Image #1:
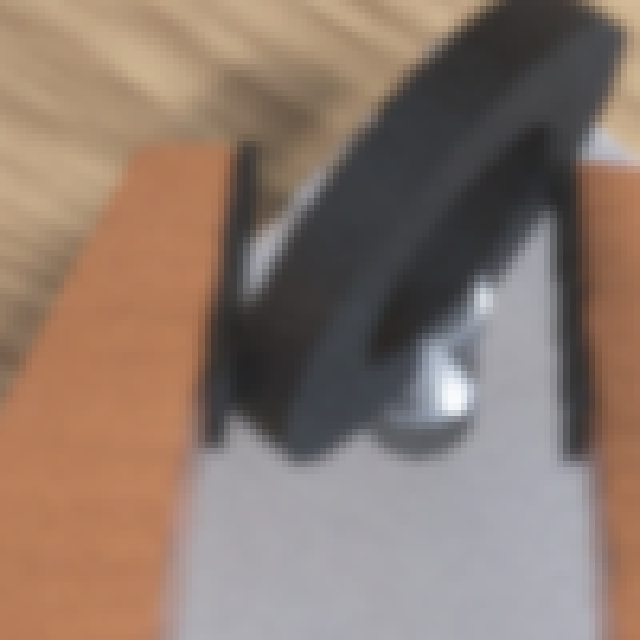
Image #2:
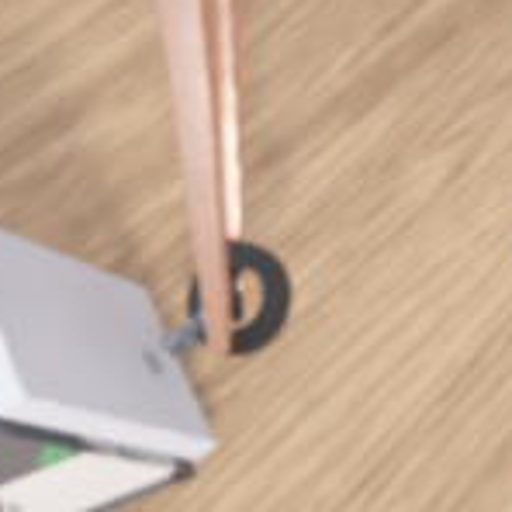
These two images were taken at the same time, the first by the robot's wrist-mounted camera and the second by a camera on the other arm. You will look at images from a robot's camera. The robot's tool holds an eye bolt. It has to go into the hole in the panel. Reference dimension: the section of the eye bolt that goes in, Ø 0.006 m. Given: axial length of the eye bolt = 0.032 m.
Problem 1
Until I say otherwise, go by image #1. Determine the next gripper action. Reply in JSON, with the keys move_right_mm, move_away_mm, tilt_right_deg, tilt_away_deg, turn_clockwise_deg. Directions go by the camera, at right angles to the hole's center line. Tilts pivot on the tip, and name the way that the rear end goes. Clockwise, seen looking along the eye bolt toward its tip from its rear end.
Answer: {"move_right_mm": 0.0, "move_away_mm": 0.0, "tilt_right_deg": 0, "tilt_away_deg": 0, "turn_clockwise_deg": 0}
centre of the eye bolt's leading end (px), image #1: (419, 371)
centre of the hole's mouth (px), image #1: (417, 402)
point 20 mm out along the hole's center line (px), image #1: (426, 258)
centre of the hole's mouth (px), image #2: (152, 362)
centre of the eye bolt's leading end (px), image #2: (169, 350)
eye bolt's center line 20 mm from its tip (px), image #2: (240, 297)
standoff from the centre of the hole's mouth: 4.8 mm
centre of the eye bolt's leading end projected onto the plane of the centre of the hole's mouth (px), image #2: (152, 362)
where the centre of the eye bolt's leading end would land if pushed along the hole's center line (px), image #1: (417, 402)
